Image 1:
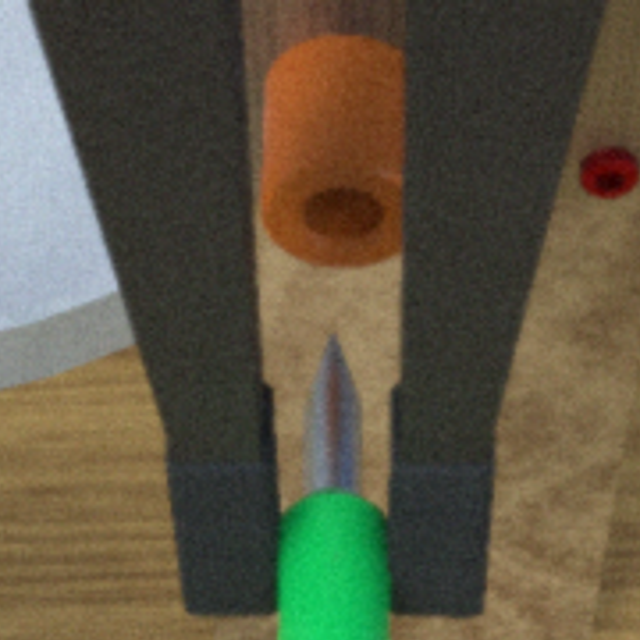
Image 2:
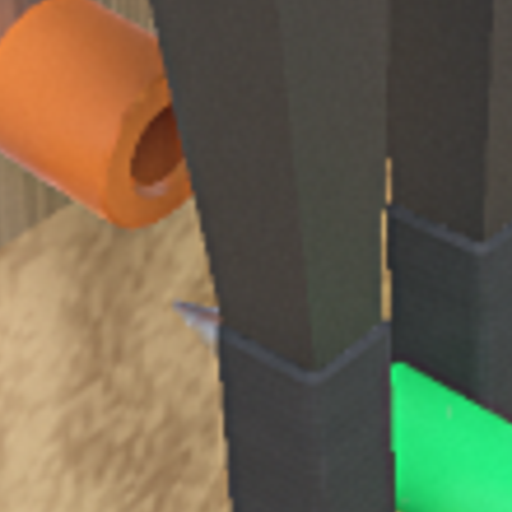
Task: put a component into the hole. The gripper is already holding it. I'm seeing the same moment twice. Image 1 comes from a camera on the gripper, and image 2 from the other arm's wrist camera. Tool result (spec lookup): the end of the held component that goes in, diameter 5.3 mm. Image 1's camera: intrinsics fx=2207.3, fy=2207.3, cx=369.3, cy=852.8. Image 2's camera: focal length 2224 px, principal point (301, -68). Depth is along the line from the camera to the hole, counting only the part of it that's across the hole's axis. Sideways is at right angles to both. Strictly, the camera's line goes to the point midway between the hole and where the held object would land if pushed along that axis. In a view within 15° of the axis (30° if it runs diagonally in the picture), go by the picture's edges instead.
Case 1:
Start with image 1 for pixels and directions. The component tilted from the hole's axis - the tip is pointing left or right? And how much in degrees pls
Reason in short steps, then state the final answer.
Tip at (333, 336)
30 mm back along its center line: (334, 619)
If it were straight, that would be at (328, 625)
The difference has a component of 5.4 px right
At about 11.56 px/mm, that's 5.4 / 11.56 = 0.5 mm
Its back end leans asin(0.5 / 30) = 1° that way, so its tip points left
So: Left, 1°

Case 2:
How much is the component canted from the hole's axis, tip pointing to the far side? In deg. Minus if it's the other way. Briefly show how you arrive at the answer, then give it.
Tip at (333, 336)
30 mm back along its center line: (334, 619)
If it were straight, that would be at (328, 625)
The difference has a component of 6.2 px to the near side
At about 5.49 px/mm, that's 6.2 / 5.49 = 1.1 mm
Its back end leans asin(1.1 / 30) = 2° that way, so its tip points to the far side
So: 2

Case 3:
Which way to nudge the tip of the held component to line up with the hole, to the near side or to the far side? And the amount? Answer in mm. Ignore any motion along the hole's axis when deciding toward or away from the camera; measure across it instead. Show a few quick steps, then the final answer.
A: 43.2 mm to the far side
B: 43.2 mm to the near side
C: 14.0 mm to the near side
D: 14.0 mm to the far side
Image 1: tip at (333, 336), hole at (342, 220)
Image 2: tip at (176, 304), hole at (168, 148)
Let g be the gap along the axis, d the offset away from image 1's camera, and s the offset to the right in image 1
s ≈ -0.7 mm
In image 1 it looks 10.3 mm out along the axis: 0.79 g + 0.62 d = 10.3
In image 2 it looks 10.3 mm across the axis (down is positive): 0.7 d - 0.72 s = 10.3
Solving: g = 2.1 mm, d = 14.0 mm
So: C
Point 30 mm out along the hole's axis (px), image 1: (338, 521)
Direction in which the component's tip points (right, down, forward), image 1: [-0.01, -0.91, 0.41]
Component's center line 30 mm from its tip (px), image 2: (480, 484)
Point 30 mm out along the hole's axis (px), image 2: (477, 333)
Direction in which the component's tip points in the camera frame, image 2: [-0.76, -0.34, 0.55]
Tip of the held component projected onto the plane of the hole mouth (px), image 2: (157, 292)
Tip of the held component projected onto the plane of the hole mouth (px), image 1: (333, 317)
